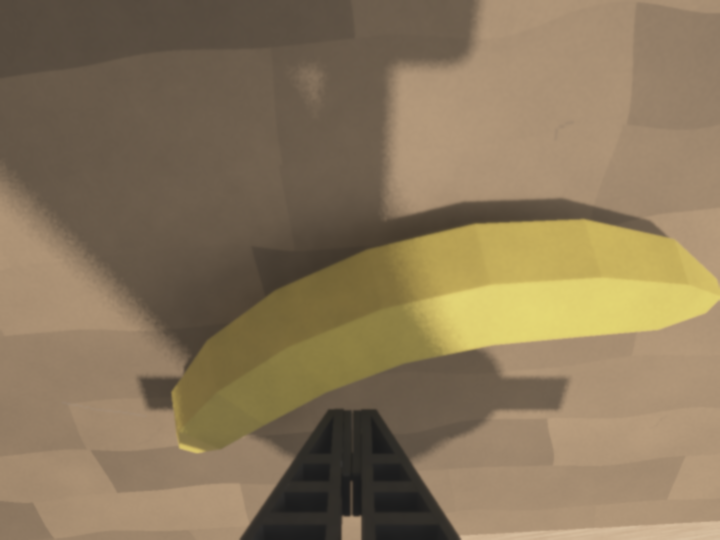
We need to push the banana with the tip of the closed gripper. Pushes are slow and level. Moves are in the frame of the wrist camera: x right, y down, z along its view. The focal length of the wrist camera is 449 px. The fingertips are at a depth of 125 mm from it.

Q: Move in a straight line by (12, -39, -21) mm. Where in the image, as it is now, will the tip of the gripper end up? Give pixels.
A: (403, 293)

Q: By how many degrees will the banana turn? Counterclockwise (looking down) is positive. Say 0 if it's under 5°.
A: -22

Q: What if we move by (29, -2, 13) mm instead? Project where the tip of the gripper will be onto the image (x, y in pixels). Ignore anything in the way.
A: (447, 408)

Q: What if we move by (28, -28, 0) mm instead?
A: (451, 328)

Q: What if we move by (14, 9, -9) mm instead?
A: (404, 478)

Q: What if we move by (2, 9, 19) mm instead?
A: (359, 437)
